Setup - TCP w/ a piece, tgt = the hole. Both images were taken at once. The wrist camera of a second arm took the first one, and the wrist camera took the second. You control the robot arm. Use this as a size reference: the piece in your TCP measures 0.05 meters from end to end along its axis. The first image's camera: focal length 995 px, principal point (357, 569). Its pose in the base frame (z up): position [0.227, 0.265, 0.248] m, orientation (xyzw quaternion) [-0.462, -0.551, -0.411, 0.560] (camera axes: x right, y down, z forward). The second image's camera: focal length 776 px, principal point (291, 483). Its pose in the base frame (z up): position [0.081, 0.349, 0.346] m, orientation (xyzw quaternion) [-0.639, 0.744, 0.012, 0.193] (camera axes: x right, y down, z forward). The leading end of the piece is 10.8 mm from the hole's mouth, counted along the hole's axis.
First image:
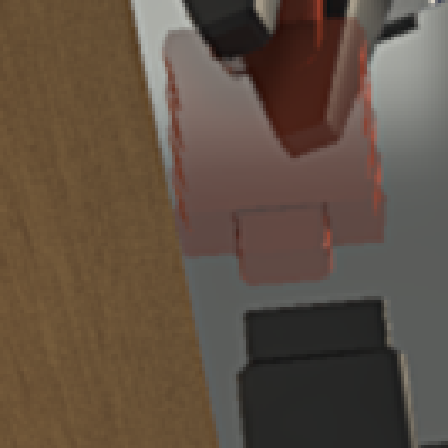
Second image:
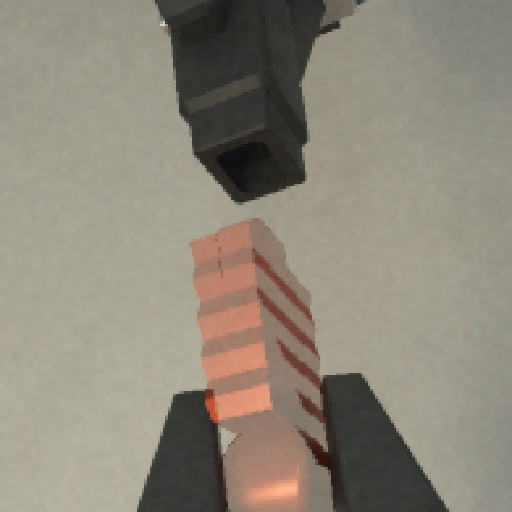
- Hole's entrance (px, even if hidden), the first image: (315, 329)
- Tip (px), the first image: (286, 267)
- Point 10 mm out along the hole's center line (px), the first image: (307, 259)
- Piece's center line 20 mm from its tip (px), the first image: (273, 137)
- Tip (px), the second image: (251, 239)
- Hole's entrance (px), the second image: (252, 168)
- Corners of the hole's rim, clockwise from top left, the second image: (211, 156), (261, 138), (289, 179), (243, 195)
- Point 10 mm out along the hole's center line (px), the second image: (259, 222)
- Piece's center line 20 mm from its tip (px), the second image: (264, 350)
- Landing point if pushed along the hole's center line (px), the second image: (243, 182)
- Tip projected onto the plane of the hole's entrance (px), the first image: (294, 341)

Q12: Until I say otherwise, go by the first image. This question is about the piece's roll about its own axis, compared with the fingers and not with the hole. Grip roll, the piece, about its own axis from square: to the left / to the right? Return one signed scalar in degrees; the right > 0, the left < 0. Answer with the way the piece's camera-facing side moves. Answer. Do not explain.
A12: 22

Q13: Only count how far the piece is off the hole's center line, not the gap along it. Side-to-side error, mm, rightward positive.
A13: -2.9 mm

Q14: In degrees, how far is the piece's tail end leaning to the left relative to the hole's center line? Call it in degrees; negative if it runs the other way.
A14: -1

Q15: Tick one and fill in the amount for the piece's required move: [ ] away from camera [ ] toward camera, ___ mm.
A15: Toward camera, 2.8 mm

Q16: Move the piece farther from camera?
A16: No
